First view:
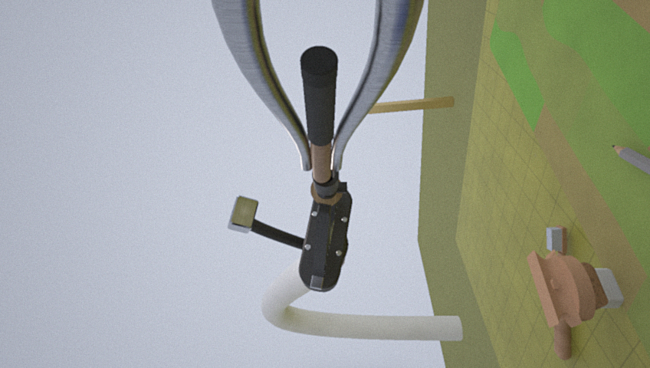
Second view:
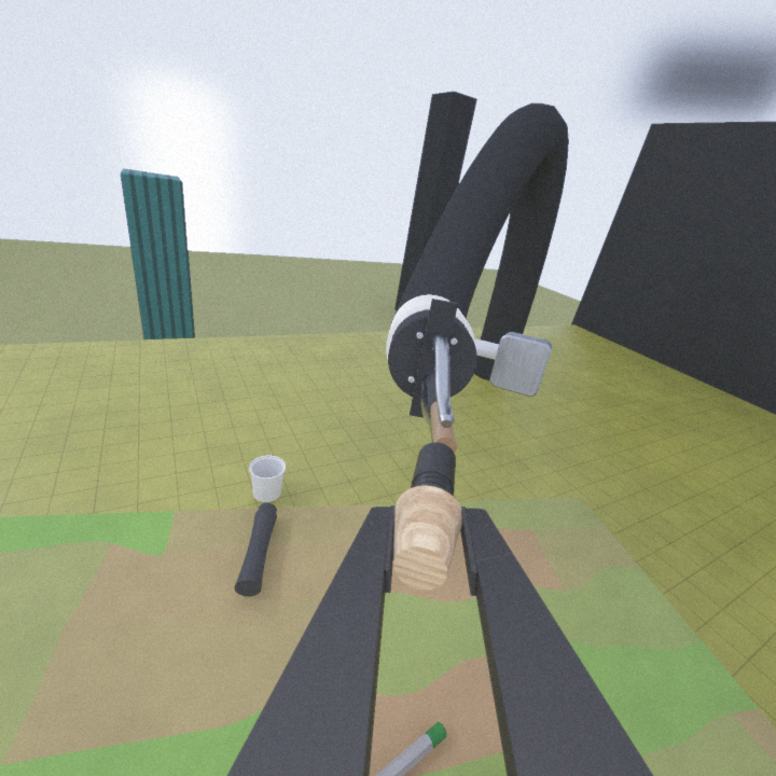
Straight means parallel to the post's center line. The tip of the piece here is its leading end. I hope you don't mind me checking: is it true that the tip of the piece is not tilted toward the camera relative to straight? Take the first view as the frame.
No

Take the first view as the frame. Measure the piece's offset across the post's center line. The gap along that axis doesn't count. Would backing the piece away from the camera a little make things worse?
Yes

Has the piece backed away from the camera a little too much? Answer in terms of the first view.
Yes

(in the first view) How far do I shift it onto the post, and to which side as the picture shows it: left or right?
2.0 mm to the left

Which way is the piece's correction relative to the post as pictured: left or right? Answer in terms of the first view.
Left

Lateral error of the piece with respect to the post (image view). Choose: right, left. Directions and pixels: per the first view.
Right

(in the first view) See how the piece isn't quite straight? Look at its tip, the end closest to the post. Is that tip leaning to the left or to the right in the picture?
Left

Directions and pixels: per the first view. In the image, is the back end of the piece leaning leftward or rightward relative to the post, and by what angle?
Rightward, 2°
